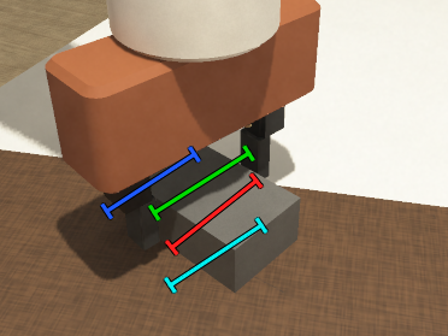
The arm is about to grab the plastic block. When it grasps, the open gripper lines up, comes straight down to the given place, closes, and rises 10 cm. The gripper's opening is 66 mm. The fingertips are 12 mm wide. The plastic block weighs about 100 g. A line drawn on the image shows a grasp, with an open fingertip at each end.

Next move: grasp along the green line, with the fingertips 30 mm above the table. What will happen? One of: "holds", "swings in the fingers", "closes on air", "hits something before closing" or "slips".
closes on air
